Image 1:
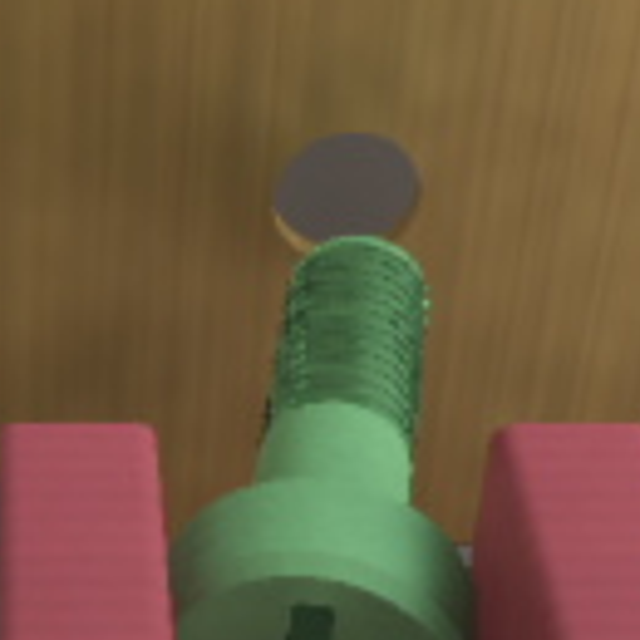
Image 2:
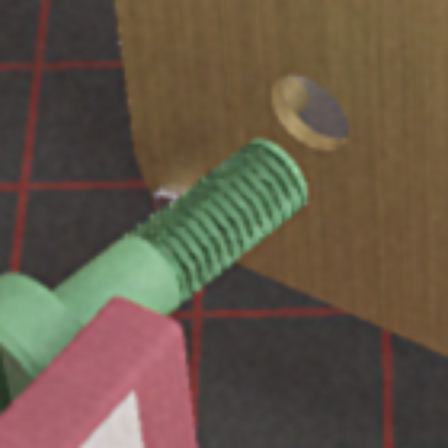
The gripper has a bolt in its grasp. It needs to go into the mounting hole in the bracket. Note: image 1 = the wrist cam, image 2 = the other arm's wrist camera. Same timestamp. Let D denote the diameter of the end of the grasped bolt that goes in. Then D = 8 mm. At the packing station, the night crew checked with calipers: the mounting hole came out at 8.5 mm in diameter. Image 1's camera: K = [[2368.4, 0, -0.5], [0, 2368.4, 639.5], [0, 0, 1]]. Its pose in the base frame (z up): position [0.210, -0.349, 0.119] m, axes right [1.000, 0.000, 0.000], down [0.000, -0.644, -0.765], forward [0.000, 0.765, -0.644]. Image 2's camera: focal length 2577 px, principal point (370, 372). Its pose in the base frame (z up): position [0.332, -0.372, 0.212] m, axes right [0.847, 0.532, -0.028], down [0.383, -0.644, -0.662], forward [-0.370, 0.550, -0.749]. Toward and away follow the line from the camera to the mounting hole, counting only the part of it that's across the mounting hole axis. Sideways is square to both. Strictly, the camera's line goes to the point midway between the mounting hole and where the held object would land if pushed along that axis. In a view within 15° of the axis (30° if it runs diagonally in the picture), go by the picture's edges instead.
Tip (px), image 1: (356, 293)
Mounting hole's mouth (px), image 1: (346, 198)
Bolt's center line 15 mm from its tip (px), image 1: (335, 449)
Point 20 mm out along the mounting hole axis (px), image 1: (390, 395)
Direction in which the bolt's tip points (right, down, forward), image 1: [0.18, -0.64, 0.74]
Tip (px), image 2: (278, 173)
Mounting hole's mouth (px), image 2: (309, 113)
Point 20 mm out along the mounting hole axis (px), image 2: (185, 247)
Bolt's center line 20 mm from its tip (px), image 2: (120, 295)
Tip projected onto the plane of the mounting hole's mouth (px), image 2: (312, 135)
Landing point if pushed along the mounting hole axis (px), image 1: (345, 240)
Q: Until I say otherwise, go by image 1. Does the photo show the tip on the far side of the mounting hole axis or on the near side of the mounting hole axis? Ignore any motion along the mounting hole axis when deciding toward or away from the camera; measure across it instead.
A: Far side
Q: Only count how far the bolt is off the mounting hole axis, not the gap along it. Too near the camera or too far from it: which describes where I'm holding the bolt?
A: Too far from it.
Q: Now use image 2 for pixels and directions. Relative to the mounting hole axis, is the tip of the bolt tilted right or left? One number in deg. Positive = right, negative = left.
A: 8.5
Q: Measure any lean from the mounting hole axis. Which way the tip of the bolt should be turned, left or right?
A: It should be turned to the left.
